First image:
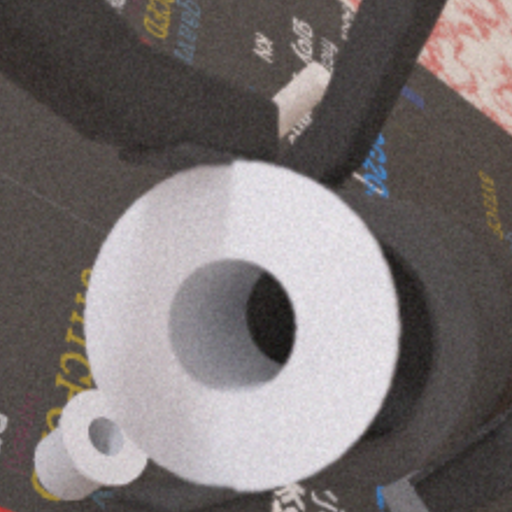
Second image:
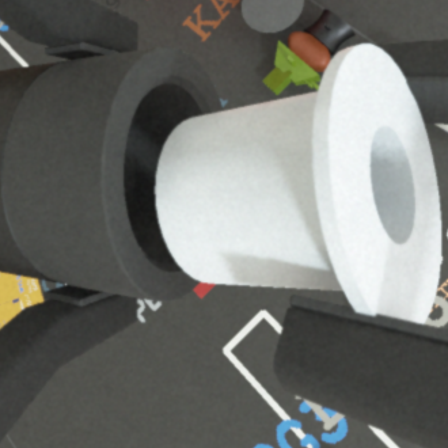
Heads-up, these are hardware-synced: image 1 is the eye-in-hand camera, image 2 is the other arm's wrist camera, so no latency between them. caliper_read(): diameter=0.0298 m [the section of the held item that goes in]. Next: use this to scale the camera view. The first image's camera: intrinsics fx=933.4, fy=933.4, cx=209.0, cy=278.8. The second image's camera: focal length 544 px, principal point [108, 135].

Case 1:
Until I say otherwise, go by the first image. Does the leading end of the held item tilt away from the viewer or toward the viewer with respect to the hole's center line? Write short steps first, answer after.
If it were straight, the held item would be seen about 26° from end-on
It's seen about 15° from end-on
Its tail end leans 26 - 15 = 11° toward the viewer, so its leading end points away from the viewer
So: away
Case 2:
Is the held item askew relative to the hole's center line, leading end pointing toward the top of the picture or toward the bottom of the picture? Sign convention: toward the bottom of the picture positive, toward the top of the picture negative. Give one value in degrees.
-1
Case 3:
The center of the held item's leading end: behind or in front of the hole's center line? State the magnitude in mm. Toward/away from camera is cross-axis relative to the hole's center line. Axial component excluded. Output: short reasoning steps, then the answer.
The first image: leading end at [297, 314], hole at [324, 340]
The second image: leading end at [210, 198], hole at [179, 172]
Let g be the gap along the axis, d the offset away from the first image's camera, and s the offset downward in the first image
s ≈ -4.7 mm
In the first image it looks 3.4 mm out along the axis: 0.42 g + 0.91 d + 0.03 s = 3.4
In the second image it looks 5.5 mm out along the axis: 0.87 g + 0.44 d + 0.23 s = 5.5
Solving: g = 7.3 mm, d = 0.5 mm
So: 0.5 mm behind
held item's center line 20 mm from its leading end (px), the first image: [258, 321]
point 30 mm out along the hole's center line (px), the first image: [230, 357]
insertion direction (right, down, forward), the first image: [0.52, -0.02, 0.85]
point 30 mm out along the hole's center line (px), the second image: [345, 176]
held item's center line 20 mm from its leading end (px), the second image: [316, 189]
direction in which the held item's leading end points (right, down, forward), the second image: [-0.69, 0.14, 0.71]
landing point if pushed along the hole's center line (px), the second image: [175, 196]
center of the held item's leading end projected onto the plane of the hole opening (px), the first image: [317, 312]
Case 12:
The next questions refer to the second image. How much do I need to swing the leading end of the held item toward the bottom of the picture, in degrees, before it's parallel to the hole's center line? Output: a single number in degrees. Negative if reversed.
-6
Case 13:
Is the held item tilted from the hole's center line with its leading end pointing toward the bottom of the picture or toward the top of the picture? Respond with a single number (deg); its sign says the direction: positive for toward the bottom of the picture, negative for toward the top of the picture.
6
